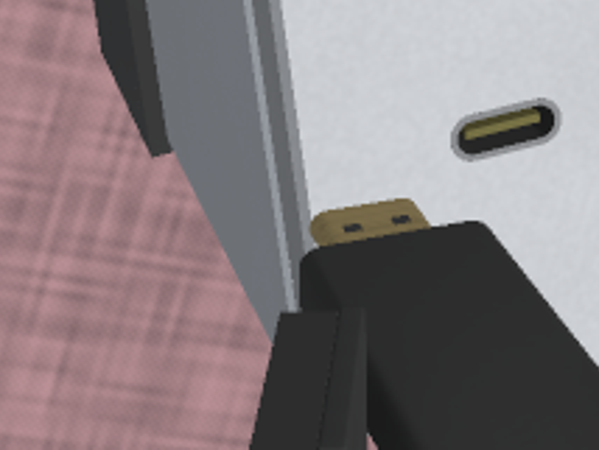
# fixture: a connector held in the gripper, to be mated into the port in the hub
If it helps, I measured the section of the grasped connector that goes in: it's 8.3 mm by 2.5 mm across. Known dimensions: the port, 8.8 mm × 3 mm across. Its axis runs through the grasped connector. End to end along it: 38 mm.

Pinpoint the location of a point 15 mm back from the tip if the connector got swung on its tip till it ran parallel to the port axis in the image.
(425, 306)
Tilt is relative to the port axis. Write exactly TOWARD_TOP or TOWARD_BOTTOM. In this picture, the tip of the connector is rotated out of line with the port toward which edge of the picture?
TOWARD_TOP
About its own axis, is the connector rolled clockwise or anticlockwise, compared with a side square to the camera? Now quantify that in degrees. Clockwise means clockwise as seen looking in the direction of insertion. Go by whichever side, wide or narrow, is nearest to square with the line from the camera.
Clockwise, 30°
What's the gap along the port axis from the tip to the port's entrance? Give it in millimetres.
14.8 mm
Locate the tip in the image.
(362, 218)
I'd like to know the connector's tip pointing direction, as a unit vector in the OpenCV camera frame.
[-0.36, -0.26, 0.90]
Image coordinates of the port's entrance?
(506, 129)
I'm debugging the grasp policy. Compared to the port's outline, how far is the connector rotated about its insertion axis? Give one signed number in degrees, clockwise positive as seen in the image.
6°
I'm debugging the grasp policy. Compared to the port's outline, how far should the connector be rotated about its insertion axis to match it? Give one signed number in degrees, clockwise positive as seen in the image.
-6°
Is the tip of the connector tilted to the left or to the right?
The tip is tilted to the left.
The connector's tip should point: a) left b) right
b
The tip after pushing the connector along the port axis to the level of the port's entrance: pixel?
(312, 146)
